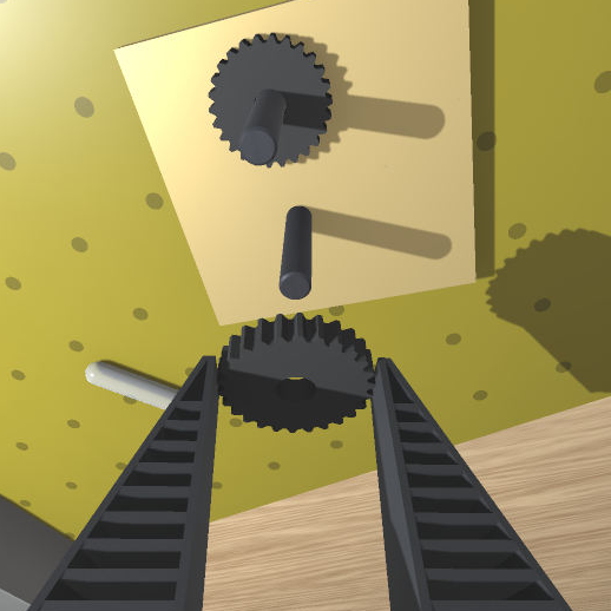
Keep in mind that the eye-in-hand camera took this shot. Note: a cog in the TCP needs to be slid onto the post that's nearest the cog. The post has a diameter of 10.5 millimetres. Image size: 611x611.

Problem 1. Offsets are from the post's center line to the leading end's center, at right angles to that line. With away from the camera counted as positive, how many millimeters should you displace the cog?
-7.3 mm
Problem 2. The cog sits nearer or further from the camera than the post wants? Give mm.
Further, 7.3 mm.
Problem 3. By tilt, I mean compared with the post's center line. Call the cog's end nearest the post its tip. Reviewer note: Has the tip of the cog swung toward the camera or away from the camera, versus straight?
The tip has swung 10.0° toward the camera.
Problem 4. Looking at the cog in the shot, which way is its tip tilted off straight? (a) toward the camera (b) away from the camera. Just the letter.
a
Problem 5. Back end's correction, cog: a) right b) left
b
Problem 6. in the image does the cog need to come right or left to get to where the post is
left
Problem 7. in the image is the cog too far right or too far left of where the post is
too far right
